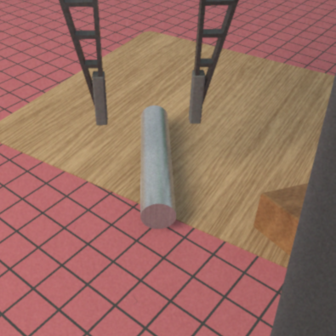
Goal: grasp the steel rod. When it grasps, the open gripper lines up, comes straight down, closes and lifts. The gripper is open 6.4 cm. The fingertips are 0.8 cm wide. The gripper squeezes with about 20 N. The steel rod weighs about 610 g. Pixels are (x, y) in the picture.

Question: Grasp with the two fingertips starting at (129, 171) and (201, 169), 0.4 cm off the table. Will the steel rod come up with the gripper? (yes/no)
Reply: yes
